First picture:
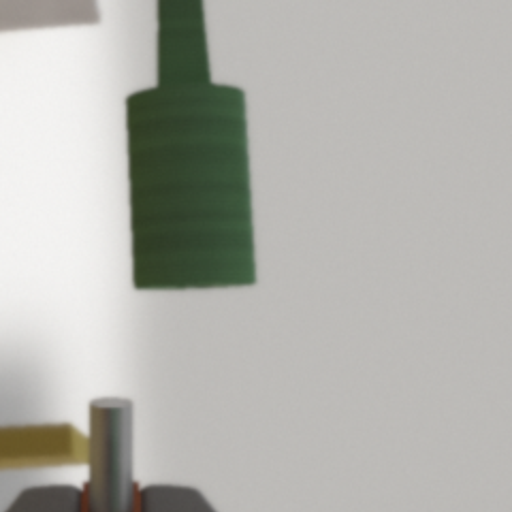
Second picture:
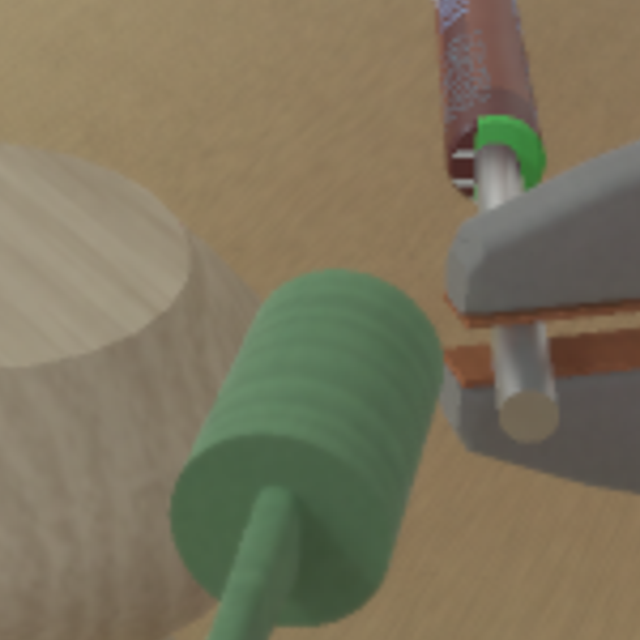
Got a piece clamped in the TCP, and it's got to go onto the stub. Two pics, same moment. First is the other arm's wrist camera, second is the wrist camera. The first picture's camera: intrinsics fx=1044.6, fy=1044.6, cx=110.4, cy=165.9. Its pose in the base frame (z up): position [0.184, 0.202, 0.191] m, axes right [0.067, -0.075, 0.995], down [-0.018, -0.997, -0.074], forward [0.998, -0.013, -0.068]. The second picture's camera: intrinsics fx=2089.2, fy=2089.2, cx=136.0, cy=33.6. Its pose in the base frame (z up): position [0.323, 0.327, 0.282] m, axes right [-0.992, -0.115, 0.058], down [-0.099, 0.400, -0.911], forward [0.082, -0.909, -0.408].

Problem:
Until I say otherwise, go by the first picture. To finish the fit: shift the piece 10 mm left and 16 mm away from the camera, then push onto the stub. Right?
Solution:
Not yet. That move goes the wrong way. Tilt the piece's rear end 3 degrees right and 10 degrees toward the camera, pivoting on its leading end. Shift the piece 10 mm left and 16 mm toward the camera. Then slide it straight on.
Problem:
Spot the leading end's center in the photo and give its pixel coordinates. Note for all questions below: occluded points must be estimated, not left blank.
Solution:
[194, 287]
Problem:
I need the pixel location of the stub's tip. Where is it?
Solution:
[110, 402]
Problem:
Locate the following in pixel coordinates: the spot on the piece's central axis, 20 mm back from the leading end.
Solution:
[186, 133]
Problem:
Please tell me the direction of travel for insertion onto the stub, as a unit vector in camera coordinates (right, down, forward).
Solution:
[0.00, 1.00, 0.02]
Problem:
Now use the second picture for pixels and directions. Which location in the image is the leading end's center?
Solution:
[346, 355]
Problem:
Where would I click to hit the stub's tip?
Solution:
[529, 416]
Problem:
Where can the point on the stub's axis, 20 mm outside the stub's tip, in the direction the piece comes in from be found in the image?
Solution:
[546, 547]
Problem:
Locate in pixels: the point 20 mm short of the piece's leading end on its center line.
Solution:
[293, 493]
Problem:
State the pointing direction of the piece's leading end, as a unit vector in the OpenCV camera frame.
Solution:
[0.28, -0.36, 0.89]
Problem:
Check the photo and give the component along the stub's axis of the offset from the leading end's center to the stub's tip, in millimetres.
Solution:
11
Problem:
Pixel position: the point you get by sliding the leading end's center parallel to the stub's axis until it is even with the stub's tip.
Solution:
[348, 294]
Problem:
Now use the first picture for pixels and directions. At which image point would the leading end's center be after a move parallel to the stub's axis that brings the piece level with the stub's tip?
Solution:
[194, 372]
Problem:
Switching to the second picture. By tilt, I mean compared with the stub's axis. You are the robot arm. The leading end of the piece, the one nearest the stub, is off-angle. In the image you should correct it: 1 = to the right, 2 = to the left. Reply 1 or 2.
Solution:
2
